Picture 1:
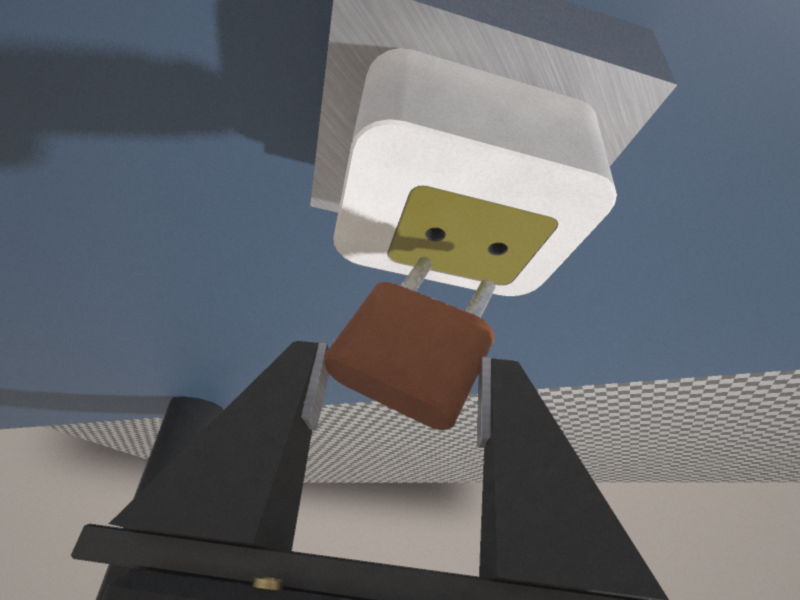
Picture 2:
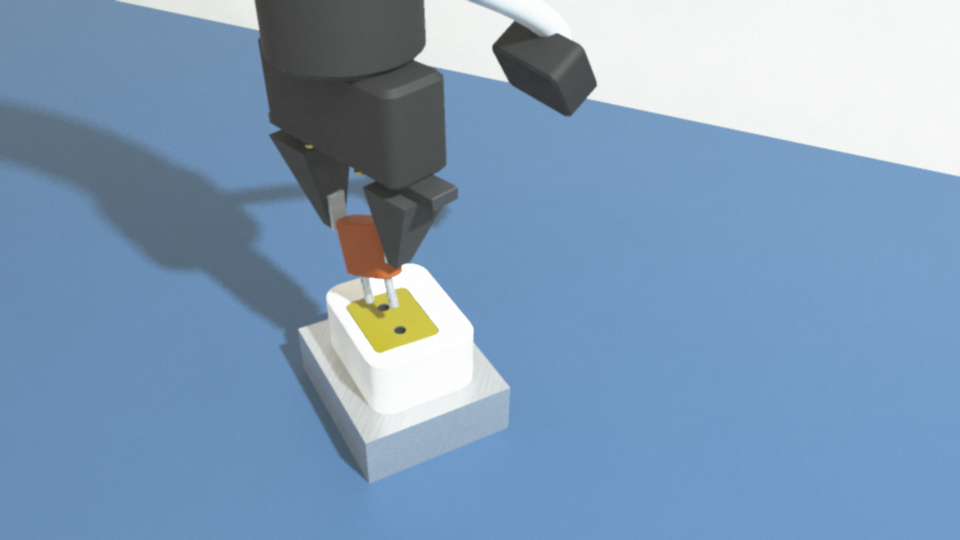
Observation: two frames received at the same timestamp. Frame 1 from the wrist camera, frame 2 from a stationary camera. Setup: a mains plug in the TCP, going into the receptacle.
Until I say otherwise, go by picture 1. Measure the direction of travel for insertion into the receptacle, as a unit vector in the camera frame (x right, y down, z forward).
[0.08, -0.83, 0.54]

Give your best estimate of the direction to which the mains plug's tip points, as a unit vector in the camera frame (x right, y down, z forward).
[0.46, -0.69, 0.56]

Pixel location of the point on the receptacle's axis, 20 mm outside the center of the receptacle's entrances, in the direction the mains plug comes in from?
[467, 299]

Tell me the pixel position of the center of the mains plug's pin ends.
[456, 272]

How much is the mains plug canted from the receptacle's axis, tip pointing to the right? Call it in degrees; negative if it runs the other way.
22

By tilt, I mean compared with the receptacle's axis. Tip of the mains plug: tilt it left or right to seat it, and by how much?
Left by 22°

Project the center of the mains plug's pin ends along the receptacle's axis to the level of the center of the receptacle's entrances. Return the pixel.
[457, 248]

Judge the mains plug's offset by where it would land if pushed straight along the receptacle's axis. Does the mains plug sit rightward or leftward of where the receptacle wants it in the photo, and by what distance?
Leftward, 2.8 mm

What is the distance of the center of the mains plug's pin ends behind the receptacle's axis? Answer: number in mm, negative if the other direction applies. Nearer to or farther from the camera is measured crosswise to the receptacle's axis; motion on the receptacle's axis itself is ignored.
3.0

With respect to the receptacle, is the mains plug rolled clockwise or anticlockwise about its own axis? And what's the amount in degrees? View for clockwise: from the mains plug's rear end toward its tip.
16 deg anticlockwise

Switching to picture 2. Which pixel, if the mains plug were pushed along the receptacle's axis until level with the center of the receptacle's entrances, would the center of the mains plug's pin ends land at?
[383, 319]

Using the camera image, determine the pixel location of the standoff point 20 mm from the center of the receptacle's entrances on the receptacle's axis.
[389, 285]

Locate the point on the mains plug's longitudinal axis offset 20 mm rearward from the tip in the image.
[373, 265]

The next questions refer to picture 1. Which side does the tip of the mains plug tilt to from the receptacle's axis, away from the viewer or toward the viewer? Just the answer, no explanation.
Away

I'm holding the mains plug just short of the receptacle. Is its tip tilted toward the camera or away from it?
Away from the camera.

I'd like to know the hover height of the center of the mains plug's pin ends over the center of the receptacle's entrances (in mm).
8.8

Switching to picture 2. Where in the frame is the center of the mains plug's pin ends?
[382, 305]

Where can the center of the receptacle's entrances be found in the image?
[391, 318]

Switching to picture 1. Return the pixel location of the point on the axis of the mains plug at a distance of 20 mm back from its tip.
[426, 323]

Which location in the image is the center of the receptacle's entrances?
[466, 241]

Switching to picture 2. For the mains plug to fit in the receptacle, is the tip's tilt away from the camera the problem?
No

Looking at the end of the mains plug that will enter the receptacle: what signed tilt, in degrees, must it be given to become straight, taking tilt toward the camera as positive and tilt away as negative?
-22°
